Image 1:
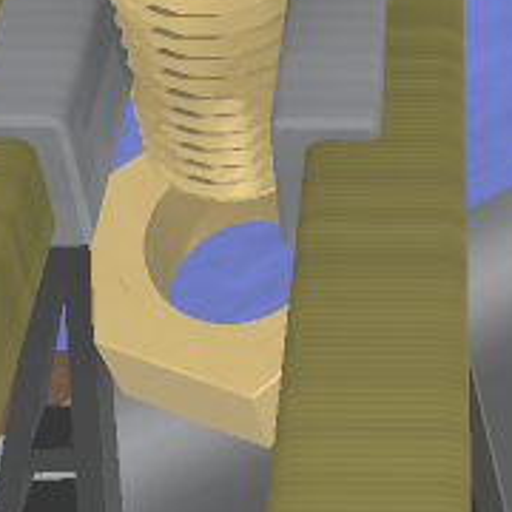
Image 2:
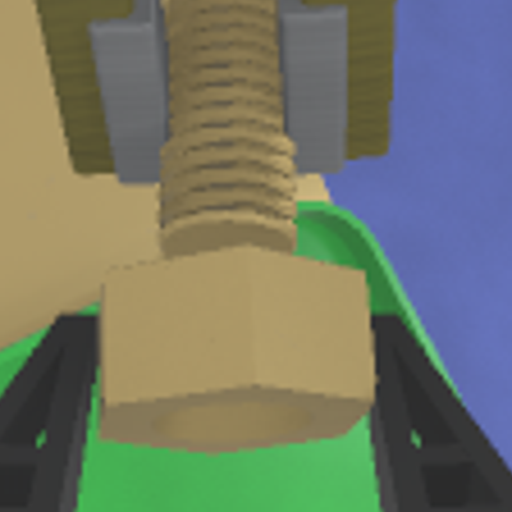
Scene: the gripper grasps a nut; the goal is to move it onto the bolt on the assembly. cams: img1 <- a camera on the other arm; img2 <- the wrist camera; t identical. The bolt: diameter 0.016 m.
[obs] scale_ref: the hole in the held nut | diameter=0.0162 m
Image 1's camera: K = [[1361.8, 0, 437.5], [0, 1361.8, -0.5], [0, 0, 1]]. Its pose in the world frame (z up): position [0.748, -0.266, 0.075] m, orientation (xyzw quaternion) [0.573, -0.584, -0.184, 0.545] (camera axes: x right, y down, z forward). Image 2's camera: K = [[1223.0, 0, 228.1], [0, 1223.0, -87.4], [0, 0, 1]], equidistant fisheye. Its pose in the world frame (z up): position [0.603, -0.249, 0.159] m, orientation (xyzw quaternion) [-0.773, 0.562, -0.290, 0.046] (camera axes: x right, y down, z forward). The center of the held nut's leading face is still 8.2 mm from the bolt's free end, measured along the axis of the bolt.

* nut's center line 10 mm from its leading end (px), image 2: [230, 388]
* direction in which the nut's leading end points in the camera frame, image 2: [-0.05, -0.80, 0.60]
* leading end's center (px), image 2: [226, 295]
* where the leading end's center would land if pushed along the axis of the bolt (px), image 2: [226, 223]
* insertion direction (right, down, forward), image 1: [0.05, -0.60, -0.80]
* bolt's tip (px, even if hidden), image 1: [233, 126]
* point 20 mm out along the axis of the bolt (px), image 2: [227, 422]
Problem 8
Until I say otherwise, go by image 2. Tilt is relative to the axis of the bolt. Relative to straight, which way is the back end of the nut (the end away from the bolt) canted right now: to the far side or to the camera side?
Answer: Far side
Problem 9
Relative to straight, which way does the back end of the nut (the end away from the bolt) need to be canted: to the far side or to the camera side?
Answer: Camera side
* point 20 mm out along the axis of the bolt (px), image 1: [248, 232]
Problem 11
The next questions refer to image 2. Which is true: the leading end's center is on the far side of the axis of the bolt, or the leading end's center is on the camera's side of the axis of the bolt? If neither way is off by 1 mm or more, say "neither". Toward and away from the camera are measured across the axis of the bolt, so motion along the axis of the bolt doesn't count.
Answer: camera's side
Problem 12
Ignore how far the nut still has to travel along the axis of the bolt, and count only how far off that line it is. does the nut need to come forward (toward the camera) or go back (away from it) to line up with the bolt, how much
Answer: back, 7 mm
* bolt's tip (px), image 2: [227, 247]
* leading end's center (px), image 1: [235, 237]
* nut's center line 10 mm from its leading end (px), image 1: [247, 282]
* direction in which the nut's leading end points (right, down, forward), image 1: [0.00, -0.57, -0.82]
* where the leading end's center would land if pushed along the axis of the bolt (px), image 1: [228, 192]
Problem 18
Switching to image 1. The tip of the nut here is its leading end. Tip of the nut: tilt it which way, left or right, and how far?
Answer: 3° to the right
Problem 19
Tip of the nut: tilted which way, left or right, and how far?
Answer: 3° to the left
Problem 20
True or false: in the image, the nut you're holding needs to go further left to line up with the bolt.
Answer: False
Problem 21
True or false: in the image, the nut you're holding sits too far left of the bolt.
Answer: True
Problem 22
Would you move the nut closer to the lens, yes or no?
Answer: No
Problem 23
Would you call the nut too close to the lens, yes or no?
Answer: Yes
